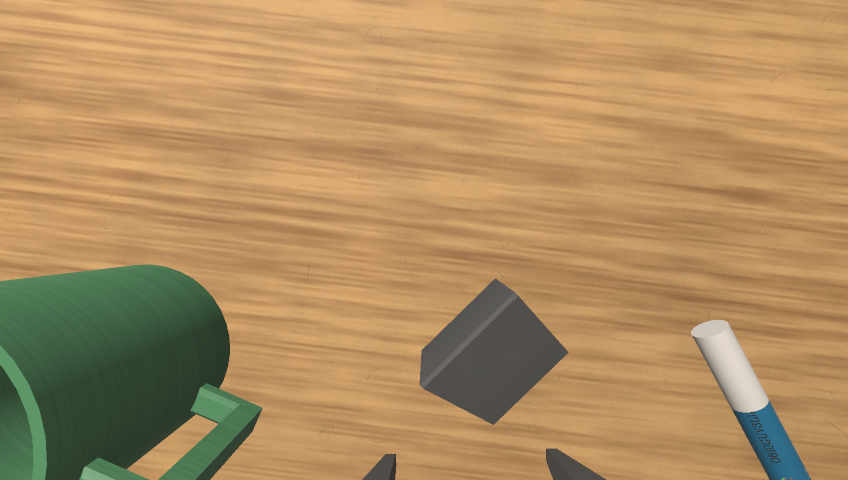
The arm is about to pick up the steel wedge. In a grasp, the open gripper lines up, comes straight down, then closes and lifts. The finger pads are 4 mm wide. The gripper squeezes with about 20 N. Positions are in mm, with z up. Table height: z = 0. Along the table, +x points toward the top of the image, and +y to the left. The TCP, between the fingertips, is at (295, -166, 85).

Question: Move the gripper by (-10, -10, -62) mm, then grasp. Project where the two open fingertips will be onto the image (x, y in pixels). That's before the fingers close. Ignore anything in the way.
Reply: (429, 406) and (530, 402)

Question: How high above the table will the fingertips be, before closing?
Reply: 23 mm

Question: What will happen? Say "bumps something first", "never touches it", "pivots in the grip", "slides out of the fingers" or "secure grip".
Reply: slides out of the fingers
